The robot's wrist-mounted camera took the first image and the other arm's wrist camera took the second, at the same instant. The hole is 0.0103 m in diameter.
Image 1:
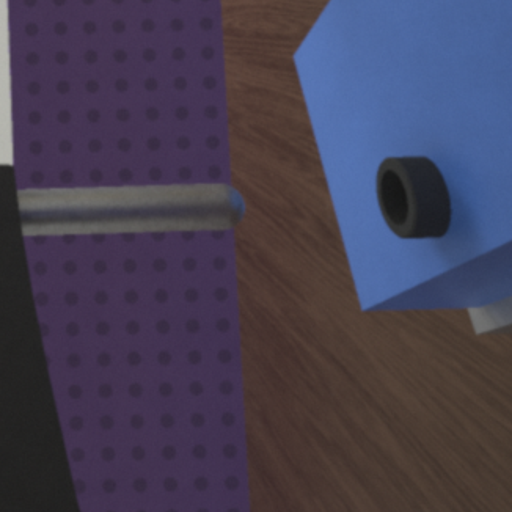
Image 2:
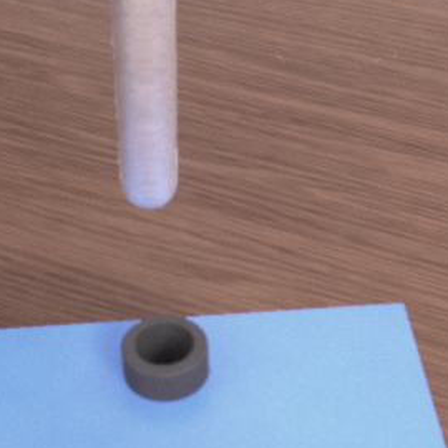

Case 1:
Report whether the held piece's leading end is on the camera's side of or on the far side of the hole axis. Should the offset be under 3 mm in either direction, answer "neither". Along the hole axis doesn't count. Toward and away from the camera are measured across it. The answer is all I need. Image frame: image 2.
neither

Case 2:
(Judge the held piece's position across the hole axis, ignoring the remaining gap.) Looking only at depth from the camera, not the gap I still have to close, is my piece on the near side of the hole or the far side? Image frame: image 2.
It's on the far side.

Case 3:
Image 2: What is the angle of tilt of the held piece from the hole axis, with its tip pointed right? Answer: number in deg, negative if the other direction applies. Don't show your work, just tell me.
-2.3

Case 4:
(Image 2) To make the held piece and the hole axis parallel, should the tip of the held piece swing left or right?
Right

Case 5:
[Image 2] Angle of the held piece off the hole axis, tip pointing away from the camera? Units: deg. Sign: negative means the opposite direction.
0.6
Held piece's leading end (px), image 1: [243, 205]
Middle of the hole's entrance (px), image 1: [394, 197]
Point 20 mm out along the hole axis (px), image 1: [290, 200]
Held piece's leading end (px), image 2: [149, 202]
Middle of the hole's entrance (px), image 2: [164, 343]
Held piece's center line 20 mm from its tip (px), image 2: [145, 86]
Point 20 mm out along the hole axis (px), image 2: [157, 253]
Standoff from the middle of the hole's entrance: 29.3 mm
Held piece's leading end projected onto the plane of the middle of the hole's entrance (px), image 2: [160, 340]
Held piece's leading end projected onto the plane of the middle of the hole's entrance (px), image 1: [396, 201]
